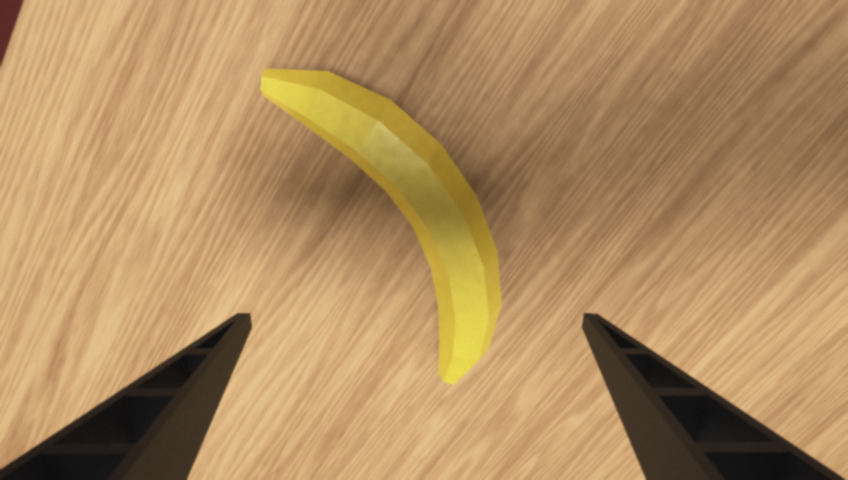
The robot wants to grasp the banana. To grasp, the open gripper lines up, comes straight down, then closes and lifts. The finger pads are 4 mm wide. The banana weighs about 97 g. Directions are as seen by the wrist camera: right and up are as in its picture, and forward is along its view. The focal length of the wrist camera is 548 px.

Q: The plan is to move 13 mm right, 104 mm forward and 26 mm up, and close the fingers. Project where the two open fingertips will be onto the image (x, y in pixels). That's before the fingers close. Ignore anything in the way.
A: (354, 227) and (542, 227)

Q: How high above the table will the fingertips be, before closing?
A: 26 mm

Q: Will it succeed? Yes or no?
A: No

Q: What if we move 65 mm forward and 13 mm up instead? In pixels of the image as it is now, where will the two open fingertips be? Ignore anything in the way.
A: (306, 259) and (531, 260)
